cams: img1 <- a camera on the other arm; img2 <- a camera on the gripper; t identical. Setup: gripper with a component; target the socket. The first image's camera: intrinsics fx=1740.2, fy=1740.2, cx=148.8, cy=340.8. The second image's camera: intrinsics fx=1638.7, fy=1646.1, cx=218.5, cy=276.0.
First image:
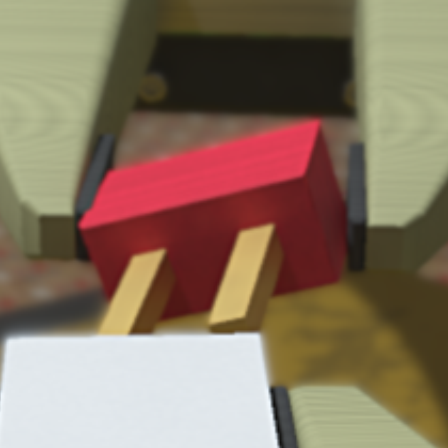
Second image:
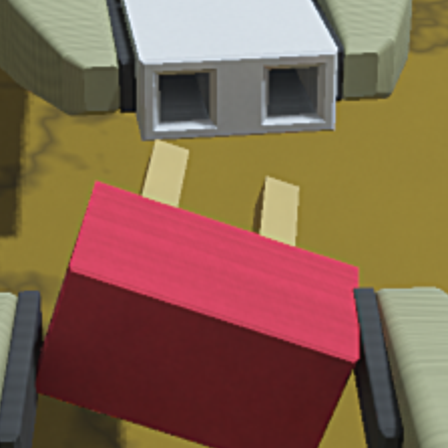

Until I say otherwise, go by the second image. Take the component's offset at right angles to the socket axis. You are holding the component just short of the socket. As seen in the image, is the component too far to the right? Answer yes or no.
No
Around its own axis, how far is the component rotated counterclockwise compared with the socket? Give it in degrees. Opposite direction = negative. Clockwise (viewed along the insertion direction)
-18
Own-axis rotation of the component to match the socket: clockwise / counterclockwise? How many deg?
18 degrees counterclockwise
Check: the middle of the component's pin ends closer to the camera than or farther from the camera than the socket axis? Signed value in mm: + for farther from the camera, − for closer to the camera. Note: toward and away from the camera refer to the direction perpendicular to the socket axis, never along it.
2.3
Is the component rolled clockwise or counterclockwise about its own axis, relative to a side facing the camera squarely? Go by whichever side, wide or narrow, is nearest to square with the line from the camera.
clockwise
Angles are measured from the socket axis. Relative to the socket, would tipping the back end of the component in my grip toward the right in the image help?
Yes
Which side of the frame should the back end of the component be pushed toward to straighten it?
Right
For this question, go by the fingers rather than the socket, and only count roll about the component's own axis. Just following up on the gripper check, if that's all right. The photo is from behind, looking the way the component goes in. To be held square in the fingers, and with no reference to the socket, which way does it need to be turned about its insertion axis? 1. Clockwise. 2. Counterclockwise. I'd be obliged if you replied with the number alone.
2
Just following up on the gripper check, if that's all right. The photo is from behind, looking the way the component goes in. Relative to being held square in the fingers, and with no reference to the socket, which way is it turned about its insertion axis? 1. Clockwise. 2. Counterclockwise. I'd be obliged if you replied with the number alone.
1
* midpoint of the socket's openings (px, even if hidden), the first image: [133, 382]
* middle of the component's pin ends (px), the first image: [171, 350]
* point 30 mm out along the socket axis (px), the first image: [129, 237]
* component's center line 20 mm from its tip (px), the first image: [205, 262]
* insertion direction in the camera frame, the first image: [0.02, 0.47, -0.88]
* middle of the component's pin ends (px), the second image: [222, 178]
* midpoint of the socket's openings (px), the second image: [239, 97]
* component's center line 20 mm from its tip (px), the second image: [207, 273]
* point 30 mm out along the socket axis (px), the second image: [287, 221]
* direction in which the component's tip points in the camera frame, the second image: [0.07, -0.49, 0.87]
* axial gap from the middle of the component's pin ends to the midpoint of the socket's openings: 12.4 mm
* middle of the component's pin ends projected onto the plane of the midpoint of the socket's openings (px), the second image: [206, 129]
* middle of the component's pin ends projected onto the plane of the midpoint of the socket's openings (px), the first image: [176, 417]
